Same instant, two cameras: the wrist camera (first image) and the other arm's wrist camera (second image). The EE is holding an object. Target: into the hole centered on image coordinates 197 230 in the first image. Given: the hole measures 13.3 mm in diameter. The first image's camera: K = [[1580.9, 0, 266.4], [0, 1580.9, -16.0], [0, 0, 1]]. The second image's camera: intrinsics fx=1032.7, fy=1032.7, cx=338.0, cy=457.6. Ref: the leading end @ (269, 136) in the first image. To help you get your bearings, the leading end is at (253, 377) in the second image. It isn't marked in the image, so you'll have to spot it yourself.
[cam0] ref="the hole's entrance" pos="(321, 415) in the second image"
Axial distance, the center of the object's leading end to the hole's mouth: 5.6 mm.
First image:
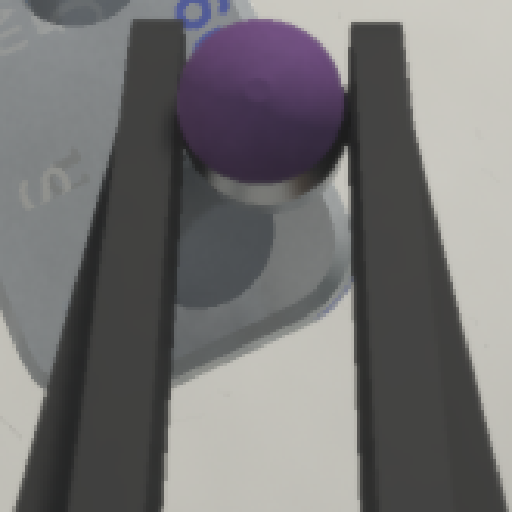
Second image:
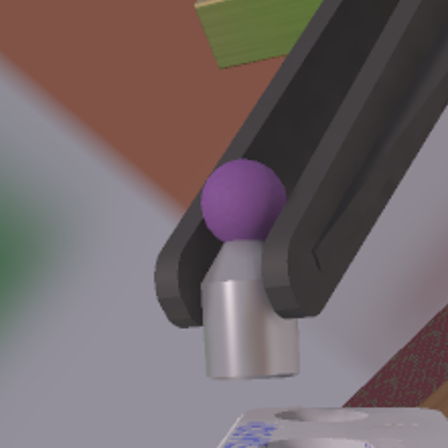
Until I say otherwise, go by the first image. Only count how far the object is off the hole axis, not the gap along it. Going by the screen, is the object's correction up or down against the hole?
The correction is down on the screen.

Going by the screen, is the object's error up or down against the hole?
The error is up on the screen.
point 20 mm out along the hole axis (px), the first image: (160, 208)
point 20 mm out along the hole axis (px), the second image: (321, 270)
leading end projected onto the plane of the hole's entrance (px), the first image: (275, 145)
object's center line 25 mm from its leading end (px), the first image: (259, 97)
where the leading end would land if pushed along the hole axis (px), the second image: (254, 418)

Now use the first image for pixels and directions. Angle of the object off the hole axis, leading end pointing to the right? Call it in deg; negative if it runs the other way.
-4

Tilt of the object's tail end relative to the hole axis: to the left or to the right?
right

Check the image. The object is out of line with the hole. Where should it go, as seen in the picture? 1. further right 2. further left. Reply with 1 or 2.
2

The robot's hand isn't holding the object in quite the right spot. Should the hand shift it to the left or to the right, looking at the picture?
It should shift it to the left.

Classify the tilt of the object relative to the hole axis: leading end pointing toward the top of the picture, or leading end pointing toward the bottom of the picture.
up

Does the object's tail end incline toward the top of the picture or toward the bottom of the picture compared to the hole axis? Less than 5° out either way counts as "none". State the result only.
none
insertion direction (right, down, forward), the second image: [0.00, 0.98, 0.18]
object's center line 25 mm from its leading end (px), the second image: (243, 189)

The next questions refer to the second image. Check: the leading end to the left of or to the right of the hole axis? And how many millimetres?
left, 9.3 mm

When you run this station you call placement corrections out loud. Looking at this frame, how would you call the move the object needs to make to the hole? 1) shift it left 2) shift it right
2
